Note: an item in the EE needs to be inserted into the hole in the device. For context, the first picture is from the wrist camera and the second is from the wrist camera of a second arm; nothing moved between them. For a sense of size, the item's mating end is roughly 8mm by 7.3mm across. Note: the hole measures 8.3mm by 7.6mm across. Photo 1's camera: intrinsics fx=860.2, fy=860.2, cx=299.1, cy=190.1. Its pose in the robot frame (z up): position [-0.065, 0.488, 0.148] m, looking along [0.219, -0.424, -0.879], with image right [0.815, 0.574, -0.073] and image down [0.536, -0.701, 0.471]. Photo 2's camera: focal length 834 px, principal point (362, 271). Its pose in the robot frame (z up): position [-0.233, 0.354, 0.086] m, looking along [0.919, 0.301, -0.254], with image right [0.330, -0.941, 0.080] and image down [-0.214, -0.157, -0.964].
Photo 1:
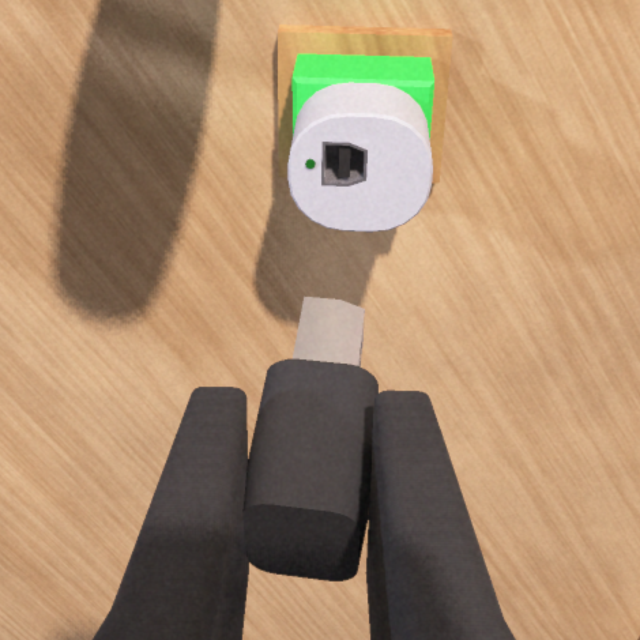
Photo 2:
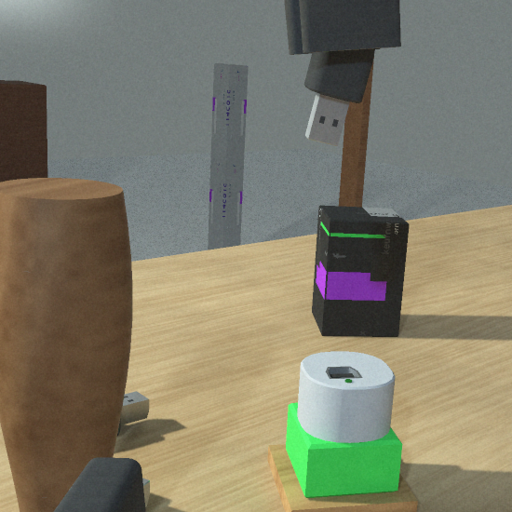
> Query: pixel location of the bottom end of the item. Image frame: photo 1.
(334, 320)
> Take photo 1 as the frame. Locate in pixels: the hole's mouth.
(344, 164)
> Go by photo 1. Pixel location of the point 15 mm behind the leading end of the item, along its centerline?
(319, 422)
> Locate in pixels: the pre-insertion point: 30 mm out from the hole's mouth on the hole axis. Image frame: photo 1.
(339, 246)
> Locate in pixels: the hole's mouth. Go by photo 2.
(342, 372)
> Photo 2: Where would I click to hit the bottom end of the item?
(320, 140)
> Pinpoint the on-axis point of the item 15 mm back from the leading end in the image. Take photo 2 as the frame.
(335, 83)
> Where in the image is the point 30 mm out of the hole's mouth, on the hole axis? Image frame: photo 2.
(350, 270)
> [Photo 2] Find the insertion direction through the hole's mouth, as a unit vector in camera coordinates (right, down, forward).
[-0.08, 0.96, 0.25]
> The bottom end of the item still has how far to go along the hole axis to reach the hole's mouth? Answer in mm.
65 mm
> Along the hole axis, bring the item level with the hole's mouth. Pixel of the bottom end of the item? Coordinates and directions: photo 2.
(304, 373)
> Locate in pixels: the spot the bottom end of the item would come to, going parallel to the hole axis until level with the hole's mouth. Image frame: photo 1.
(347, 112)
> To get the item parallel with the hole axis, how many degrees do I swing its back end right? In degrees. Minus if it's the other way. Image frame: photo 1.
4
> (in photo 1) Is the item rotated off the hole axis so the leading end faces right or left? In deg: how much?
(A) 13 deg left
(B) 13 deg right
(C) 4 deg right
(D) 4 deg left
C
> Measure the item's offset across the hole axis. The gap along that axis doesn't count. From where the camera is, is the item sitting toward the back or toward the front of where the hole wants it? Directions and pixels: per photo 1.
front
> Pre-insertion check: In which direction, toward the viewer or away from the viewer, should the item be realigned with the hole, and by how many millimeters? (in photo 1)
Away from the viewer, 11 mm
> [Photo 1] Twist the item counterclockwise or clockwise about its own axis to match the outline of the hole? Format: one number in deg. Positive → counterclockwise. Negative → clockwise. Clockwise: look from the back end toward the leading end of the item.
0
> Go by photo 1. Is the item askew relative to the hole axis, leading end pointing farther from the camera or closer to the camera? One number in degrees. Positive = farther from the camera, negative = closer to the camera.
-11
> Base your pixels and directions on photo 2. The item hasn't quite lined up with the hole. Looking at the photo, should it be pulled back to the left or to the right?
It should be pulled back to the right.
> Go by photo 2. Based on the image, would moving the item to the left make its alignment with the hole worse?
Yes
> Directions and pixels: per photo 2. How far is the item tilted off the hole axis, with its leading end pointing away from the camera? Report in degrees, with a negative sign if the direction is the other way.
1
